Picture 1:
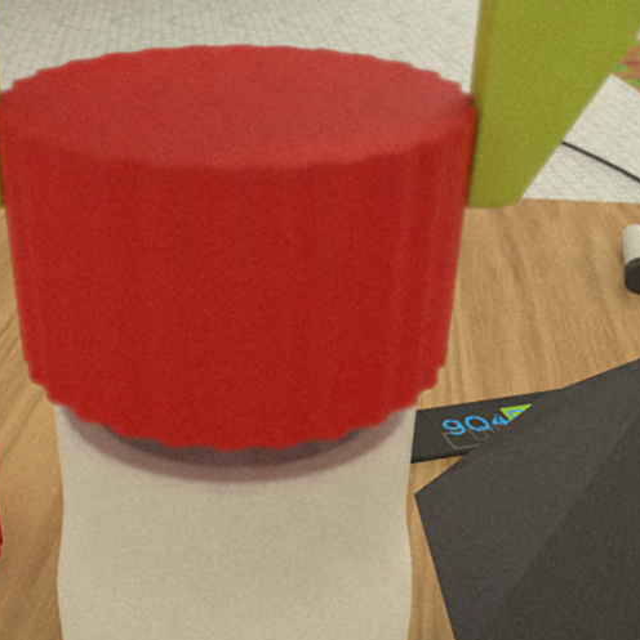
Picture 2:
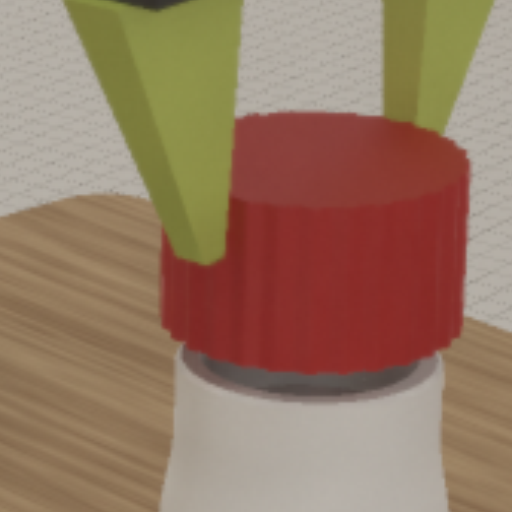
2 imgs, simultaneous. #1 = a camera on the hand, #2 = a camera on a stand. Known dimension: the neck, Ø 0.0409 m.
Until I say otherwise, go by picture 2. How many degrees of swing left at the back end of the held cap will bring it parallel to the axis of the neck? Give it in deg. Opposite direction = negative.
0
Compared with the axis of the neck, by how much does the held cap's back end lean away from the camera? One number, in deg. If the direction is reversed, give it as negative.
0
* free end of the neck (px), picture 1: x=234, y=386
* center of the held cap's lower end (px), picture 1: x=234, y=338
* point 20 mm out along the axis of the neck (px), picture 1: x=234, y=217
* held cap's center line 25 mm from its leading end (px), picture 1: x=234, y=107
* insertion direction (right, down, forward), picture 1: [0.00, 0.84, 0.55]
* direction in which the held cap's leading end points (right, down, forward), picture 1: [0.00, 0.84, 0.55]
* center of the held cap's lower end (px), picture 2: x=310, y=319
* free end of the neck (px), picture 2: x=309, y=355
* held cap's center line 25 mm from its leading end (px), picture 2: x=315, y=165
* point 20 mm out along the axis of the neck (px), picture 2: x=313, y=233
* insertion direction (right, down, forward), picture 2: [0.03, 0.93, 0.37]
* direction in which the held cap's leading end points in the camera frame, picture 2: [0.03, 0.93, 0.37]
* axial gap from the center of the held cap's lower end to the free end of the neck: 6.0 mm
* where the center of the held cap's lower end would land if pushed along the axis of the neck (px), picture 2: x=309, y=355
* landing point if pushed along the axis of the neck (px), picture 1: x=234, y=386
